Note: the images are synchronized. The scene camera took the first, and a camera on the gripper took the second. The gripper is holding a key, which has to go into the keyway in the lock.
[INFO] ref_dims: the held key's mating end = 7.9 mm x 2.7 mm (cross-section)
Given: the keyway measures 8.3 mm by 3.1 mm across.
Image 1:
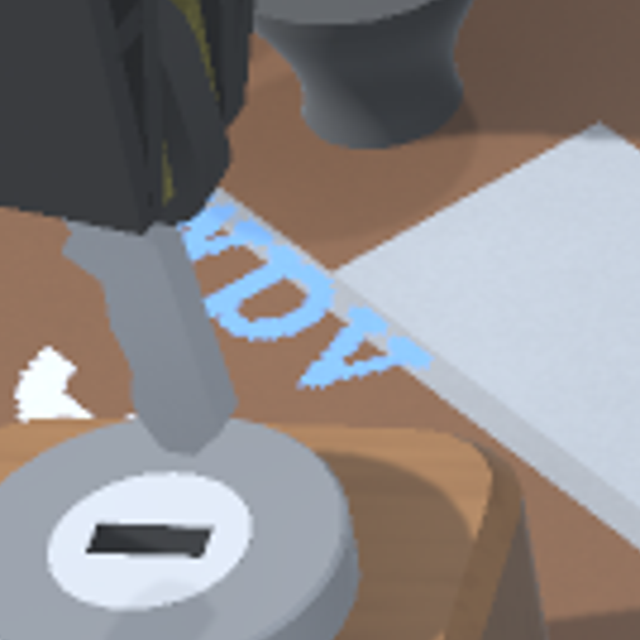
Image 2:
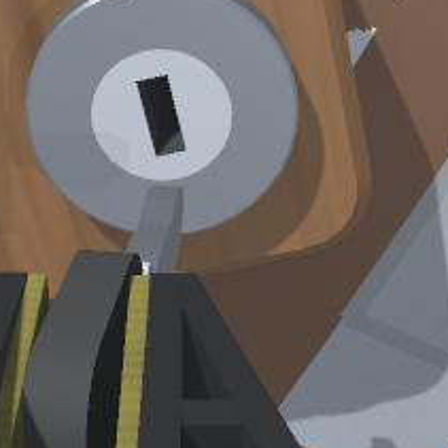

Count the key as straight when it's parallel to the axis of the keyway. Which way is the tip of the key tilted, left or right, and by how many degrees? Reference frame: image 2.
Right, 7.4 degrees

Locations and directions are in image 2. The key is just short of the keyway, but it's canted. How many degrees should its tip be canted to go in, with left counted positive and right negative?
+7.4°

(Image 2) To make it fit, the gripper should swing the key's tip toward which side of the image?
Left

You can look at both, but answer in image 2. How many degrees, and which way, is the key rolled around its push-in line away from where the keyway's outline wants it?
13.0° clockwise.

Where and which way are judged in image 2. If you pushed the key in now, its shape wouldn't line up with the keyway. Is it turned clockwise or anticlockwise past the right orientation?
It's turned clockwise past it.

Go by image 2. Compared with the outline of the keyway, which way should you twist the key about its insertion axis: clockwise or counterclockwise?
Twist it counterclockwise.

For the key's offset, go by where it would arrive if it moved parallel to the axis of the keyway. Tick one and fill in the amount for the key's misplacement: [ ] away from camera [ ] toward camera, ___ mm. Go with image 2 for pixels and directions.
Away from camera, 4.1 mm

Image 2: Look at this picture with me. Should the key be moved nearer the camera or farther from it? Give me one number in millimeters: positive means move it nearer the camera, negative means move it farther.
+4.1 mm

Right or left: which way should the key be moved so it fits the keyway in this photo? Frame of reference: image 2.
left

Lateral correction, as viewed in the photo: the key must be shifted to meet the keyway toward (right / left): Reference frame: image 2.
Left

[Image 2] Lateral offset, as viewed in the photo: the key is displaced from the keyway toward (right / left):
Right
